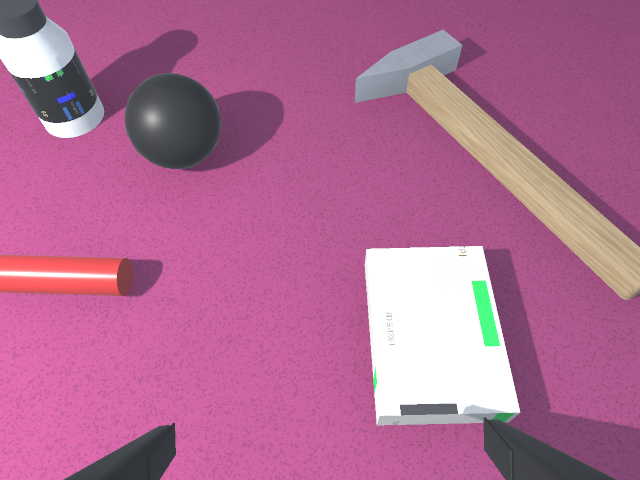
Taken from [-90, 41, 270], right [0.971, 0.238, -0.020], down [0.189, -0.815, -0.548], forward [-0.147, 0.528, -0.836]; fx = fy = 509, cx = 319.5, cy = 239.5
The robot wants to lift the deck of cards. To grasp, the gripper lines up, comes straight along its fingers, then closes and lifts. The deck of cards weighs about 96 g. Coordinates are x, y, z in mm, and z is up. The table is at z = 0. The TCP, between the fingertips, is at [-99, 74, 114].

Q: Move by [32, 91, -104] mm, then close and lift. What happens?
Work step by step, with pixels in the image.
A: Open fingertips: [342, 326] and [507, 323]
Their height above the table: 10 mm
Way in: clear.
The fingers overlap it by 14 mm from their tips.
Width at the pads: 66 mm
Once gripped, the pads press on it head-on.
Weight: about 96 g
Center of mass: [433, 329]
The pads can hold that.
Answer: It's held firmly, and lifts cleanly.

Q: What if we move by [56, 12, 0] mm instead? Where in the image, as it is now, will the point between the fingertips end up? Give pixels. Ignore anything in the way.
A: [526, 440]

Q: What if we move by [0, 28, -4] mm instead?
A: [348, 351]

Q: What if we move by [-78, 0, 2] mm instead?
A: [83, 372]

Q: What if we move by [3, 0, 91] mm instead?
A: [347, 296]
